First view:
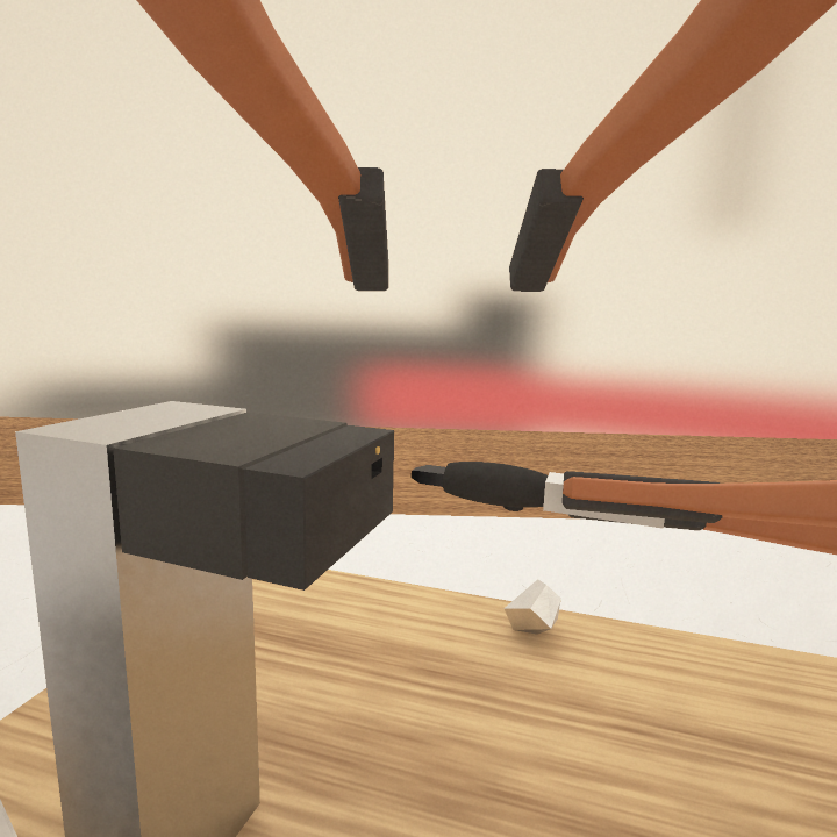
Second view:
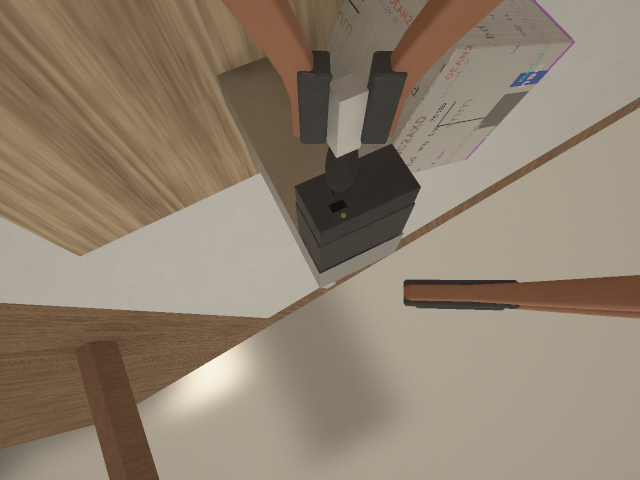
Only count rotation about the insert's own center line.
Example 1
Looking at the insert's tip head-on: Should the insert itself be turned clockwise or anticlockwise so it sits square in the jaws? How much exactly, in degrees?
Anticlockwise, 26 degrees
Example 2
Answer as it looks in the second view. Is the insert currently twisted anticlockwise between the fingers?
Yes
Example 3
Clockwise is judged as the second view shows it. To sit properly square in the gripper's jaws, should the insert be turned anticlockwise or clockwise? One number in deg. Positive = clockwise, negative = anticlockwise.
26
